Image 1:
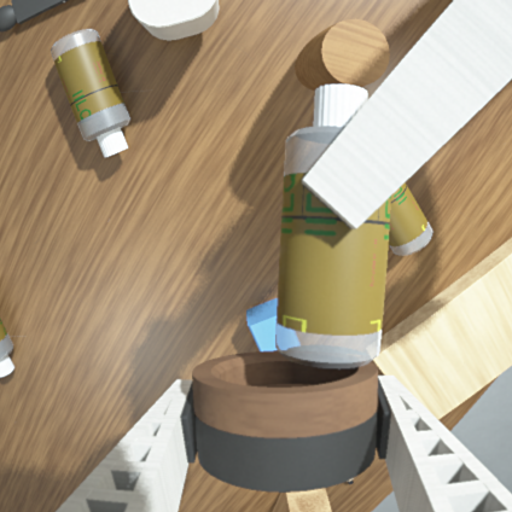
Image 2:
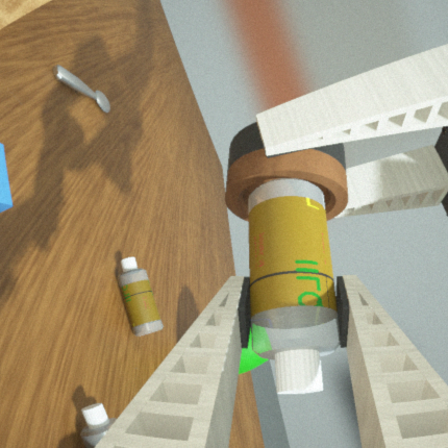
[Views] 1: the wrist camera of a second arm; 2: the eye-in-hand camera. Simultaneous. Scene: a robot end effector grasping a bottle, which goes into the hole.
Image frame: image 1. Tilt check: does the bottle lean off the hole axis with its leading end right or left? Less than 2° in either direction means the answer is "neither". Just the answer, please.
left
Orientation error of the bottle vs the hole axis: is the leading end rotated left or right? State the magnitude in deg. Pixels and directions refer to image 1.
4° left
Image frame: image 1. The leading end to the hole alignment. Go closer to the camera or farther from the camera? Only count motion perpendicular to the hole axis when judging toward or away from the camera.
closer
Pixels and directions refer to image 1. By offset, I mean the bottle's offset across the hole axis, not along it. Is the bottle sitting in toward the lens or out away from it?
out
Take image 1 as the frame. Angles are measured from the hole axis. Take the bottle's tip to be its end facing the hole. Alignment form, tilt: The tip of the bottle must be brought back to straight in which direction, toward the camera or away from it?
The tip must be brought back 3° toward the camera.
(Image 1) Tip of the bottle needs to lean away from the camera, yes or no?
No
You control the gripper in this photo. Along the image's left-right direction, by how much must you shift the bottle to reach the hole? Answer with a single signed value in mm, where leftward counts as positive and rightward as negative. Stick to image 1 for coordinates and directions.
+11.1 mm
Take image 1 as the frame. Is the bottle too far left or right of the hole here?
right
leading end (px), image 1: (326, 355)
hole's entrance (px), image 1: (284, 367)
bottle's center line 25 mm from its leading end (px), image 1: (333, 260)
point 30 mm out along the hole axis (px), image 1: (282, 253)
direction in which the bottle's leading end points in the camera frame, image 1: [-0.05, 0.99, 0.12]
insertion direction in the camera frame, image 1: [0.02, 1.00, 0.06]
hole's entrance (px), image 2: (286, 203)
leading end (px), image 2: (285, 196)
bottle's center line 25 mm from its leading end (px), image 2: (290, 259)
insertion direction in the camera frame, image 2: [-0.01, -0.88, 0.47]
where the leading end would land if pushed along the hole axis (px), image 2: (285, 189)
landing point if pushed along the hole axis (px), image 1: (326, 366)
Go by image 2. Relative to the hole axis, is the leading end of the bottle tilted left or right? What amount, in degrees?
3° left
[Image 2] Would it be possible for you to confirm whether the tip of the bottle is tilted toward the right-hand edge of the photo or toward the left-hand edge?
It is tilted toward the left-hand edge.
